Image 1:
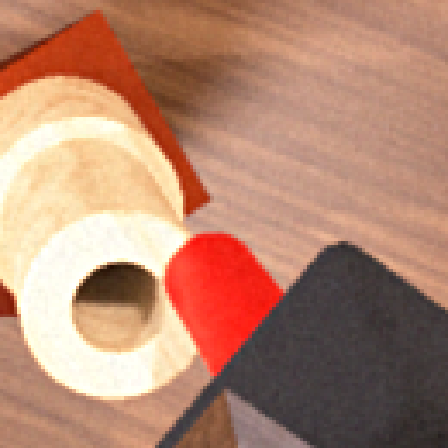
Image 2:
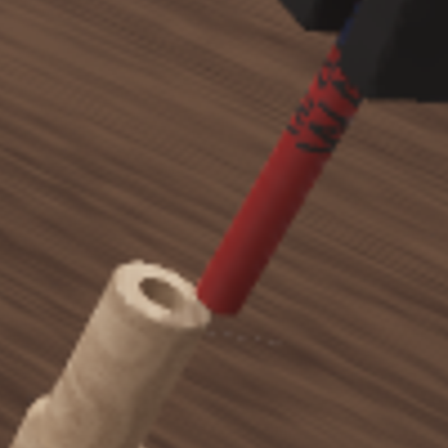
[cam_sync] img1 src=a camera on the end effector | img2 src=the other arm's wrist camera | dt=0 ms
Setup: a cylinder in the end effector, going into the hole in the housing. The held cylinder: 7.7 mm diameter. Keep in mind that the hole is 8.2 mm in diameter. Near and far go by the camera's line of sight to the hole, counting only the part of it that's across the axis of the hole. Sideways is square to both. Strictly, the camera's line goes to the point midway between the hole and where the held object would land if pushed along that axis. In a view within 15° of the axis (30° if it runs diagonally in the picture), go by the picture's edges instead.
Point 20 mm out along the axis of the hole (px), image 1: (154, 391)
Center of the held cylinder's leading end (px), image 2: (215, 302)
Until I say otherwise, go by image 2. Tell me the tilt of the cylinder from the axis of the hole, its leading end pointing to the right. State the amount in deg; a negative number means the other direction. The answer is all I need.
-1
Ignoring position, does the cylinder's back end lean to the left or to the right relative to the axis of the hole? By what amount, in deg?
Right, 1°
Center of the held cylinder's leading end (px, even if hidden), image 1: (209, 275)
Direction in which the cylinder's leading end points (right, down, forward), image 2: [-0.45, 0.75, 0.50]
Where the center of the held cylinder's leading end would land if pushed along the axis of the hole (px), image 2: (209, 313)
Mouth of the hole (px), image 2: (163, 294)
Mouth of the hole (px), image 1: (119, 307)
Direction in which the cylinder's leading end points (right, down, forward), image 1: [-0.10, -0.38, 0.92]
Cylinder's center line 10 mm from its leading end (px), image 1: (235, 313)
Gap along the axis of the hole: 2.1 mm
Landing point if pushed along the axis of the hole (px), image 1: (204, 268)
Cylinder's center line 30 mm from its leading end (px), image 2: (306, 146)
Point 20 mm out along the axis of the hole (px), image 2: (219, 189)
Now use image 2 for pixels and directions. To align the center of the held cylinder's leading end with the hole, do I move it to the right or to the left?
Left
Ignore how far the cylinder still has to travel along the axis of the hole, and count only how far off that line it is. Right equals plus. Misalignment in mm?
7.6 mm
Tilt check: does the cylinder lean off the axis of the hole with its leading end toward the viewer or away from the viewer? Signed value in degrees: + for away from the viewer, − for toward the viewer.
0
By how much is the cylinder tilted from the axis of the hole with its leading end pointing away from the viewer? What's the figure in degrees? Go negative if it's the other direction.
0
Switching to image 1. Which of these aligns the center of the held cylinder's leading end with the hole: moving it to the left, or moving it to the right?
Left
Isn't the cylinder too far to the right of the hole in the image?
Yes
